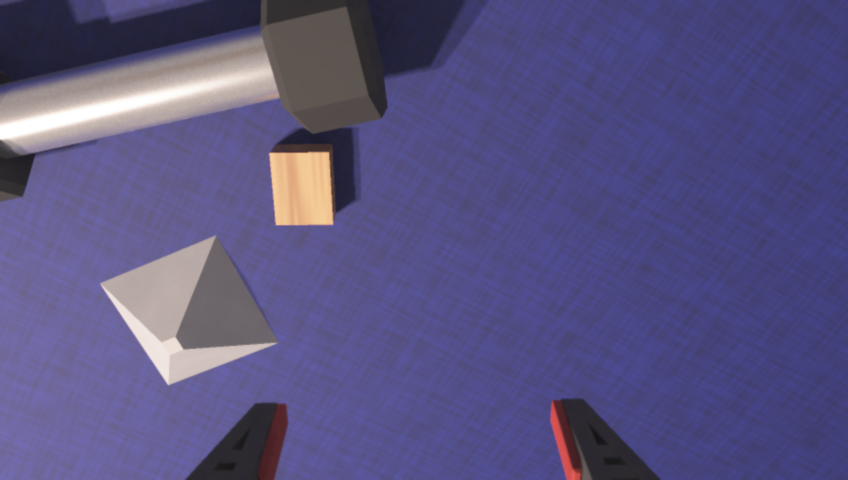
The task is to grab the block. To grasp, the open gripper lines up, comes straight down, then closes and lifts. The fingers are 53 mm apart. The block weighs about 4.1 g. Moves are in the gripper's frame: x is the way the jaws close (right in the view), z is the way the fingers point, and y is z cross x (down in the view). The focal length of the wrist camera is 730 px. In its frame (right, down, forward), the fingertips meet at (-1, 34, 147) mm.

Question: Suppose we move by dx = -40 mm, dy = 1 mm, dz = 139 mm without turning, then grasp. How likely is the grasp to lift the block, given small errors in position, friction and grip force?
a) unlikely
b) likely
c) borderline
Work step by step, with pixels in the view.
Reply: Open fingertips: (239, 191) and (380, 189)
Their height above the table: 7 mm
Way in: clear.
The fingers overlap it by 4 mm from their tips.
Width at the pads: 21 mm
Once gripped, the pads press on it head-on.
Weight: about 4.1 g
Center of mass: (304, 184), 2 mm horizontally from the middle of where it's gripped
The pads can hold that.
Answer: b

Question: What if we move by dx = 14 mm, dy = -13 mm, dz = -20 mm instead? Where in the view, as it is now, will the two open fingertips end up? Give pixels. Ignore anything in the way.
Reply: (348, 418) and (661, 414)

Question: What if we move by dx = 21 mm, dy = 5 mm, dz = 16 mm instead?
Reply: (394, 386) and (629, 383)
